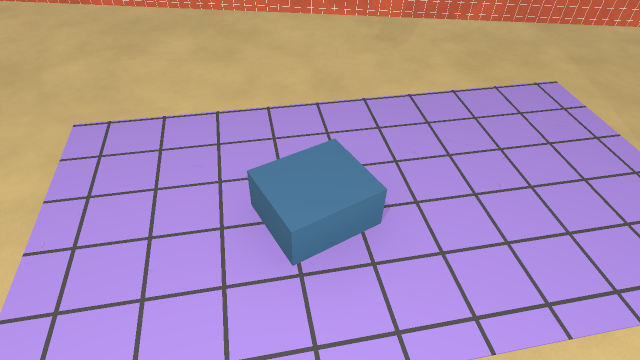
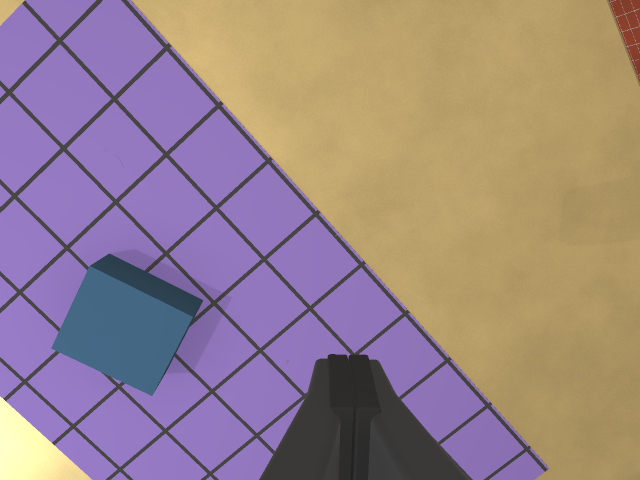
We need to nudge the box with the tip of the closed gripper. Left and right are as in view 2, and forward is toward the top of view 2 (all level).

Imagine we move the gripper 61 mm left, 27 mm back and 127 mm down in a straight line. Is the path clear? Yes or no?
Yes
